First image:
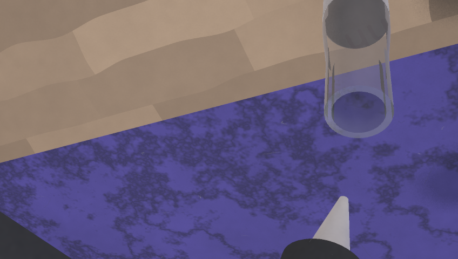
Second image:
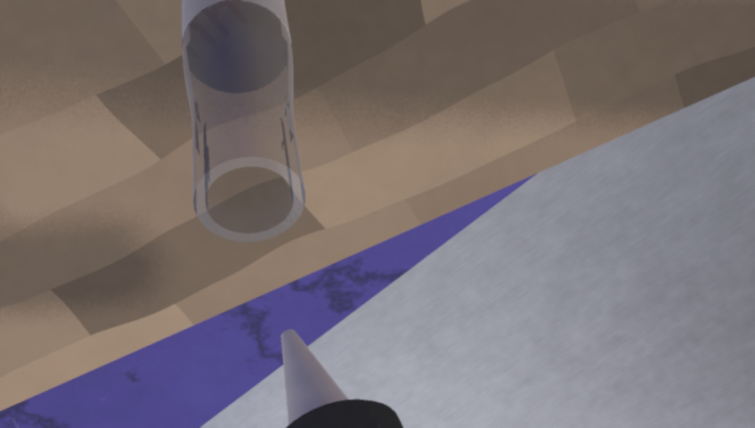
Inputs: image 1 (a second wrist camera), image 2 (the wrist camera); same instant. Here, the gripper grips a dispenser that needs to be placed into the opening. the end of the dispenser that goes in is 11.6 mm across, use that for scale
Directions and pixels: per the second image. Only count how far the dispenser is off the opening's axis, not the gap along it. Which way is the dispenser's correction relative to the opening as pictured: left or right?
Left
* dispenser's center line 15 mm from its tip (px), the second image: (317,409)
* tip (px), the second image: (288,334)
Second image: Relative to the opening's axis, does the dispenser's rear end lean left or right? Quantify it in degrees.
right, 12°
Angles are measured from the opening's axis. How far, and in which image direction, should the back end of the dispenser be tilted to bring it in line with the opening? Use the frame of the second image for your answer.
12° to the left
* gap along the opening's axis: 33.7 mm
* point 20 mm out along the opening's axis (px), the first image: (360,160)
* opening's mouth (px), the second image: (250,201)
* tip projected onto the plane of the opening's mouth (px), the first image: (343,114)
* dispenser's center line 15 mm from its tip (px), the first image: (330,244)
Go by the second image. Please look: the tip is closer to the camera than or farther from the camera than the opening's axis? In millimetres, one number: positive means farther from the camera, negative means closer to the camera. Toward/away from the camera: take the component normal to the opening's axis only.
-1.1
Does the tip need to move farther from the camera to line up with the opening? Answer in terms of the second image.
yes
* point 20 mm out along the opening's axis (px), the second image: (256,279)
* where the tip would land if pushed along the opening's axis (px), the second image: (272,194)
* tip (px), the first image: (343,199)
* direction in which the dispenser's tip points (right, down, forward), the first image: [0.34, -0.63, 0.70]
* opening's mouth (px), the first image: (358,112)
